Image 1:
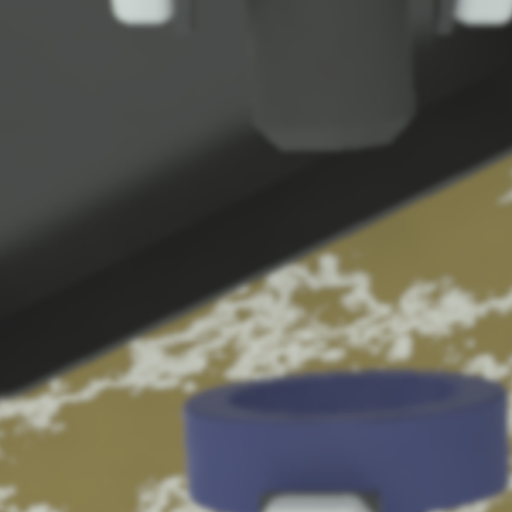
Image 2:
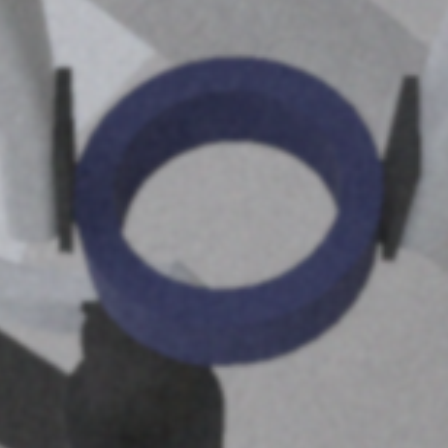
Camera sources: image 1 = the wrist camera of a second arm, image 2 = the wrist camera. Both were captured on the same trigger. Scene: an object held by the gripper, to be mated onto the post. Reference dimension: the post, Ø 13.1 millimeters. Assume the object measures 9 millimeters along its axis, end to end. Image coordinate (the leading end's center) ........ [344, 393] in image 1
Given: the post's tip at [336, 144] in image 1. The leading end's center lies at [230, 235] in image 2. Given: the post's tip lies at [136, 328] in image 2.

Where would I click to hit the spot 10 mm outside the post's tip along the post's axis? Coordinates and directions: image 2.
[132, 283]

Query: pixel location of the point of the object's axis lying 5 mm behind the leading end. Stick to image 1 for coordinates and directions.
[346, 447]

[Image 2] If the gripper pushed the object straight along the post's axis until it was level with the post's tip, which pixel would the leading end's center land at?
[227, 346]

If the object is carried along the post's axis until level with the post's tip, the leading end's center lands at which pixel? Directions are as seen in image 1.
[328, 133]

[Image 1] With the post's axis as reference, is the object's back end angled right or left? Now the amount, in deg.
left, 0.7°

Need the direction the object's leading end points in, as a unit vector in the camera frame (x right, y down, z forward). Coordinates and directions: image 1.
[-0.06, -0.98, -0.17]

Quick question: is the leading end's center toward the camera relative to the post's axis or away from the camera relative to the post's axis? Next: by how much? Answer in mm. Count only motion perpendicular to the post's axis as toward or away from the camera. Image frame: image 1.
away, 10.6 mm

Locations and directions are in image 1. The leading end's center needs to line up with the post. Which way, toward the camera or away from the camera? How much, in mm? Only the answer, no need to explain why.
toward, 10.6 mm

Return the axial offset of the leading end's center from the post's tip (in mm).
23.4 mm

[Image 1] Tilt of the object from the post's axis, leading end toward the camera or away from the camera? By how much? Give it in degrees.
away, 3.7°

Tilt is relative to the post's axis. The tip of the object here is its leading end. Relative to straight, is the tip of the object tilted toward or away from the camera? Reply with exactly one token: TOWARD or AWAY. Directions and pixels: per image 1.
AWAY

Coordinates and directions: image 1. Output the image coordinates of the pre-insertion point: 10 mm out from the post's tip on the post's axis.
[343, 264]
